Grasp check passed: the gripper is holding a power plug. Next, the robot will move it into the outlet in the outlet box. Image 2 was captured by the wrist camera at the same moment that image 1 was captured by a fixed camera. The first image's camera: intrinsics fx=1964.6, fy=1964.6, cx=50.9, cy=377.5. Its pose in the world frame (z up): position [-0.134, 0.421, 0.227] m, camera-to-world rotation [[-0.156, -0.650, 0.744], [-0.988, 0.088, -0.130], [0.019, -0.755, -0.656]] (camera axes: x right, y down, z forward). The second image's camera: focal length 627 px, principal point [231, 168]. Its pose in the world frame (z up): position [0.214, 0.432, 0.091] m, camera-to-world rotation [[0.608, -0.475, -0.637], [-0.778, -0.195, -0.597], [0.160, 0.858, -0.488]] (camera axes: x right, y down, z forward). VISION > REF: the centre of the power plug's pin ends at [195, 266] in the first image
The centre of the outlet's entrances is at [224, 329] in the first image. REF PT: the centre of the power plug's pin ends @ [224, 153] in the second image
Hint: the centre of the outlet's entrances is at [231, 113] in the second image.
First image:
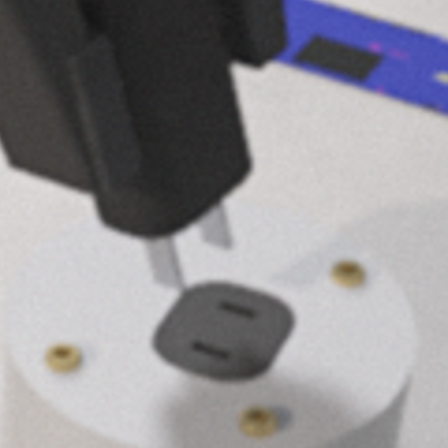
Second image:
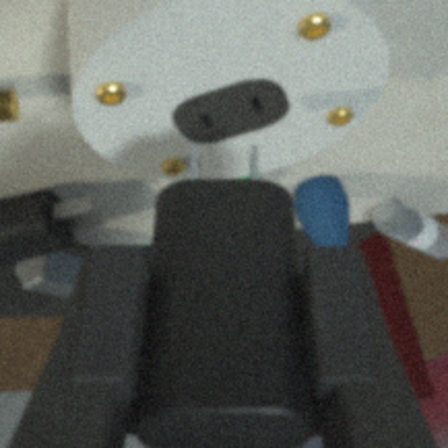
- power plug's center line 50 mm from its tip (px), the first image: [131, 14]
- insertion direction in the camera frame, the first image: [-0.02, 0.75, 0.66]
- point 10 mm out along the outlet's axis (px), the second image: [238, 148]
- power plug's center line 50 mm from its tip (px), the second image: [223, 368]
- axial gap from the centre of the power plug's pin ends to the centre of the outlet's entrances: 14 mm
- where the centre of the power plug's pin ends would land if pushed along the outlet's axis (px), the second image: [215, 103]
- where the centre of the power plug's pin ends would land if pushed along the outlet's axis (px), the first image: [189, 327]
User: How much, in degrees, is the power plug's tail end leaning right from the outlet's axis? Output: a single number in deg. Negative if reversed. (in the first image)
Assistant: -15
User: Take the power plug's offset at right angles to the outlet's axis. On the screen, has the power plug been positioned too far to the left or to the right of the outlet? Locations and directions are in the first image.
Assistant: It has been positioned too far to the left.
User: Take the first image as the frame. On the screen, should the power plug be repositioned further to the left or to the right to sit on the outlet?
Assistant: It should be repositioned further to the right.
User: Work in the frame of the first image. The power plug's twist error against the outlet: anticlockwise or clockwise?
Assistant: The twist error is clockwise.
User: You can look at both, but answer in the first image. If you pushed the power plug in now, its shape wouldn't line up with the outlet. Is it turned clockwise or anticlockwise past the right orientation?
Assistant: It's turned clockwise past it.
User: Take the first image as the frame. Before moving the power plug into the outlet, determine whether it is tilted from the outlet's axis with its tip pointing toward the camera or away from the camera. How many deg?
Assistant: 0 degrees
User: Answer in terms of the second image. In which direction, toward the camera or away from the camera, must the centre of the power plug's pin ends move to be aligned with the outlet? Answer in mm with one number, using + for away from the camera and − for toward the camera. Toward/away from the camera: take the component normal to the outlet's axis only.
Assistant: 5
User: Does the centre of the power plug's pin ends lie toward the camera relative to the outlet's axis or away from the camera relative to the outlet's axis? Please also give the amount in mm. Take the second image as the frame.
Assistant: toward, 5 mm
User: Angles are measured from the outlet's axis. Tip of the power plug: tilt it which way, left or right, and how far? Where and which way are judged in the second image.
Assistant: 8° to the left
